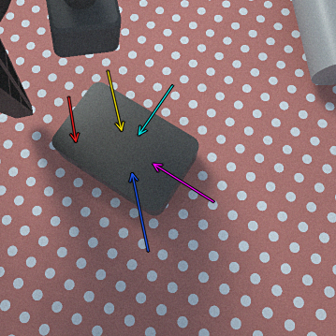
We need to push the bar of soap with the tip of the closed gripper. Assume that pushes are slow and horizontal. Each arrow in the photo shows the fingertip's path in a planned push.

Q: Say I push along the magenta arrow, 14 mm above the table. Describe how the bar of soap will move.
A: It slides along with almost no turn.
